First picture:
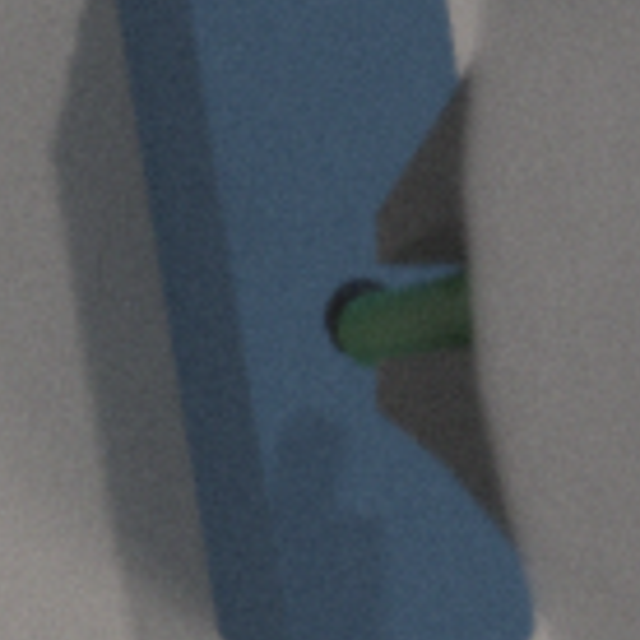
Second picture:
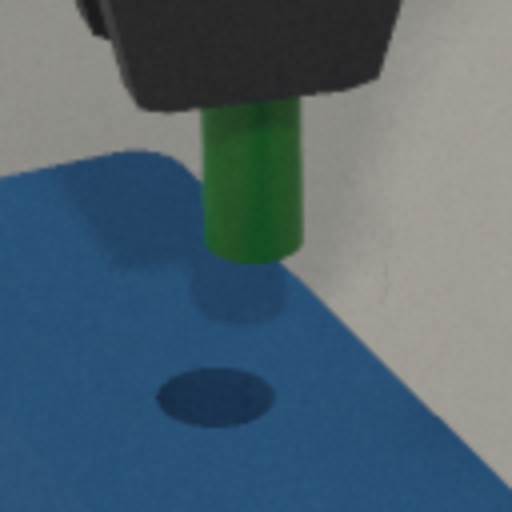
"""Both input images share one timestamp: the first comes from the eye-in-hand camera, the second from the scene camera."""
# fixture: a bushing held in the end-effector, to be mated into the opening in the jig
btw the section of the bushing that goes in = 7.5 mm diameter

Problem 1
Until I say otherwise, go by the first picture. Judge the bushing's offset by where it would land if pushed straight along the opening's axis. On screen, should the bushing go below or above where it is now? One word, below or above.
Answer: above

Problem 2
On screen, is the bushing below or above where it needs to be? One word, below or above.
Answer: below

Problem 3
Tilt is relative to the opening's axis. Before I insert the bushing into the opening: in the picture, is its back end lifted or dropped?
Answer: Lifted

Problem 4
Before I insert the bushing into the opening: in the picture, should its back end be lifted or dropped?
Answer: Dropped

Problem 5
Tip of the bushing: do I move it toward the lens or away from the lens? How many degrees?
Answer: Away from the lens, 2°

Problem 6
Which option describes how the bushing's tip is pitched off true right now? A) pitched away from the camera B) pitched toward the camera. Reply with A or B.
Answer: B

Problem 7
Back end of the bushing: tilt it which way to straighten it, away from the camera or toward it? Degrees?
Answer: Toward the camera, 2°

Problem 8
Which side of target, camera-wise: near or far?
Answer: Near.
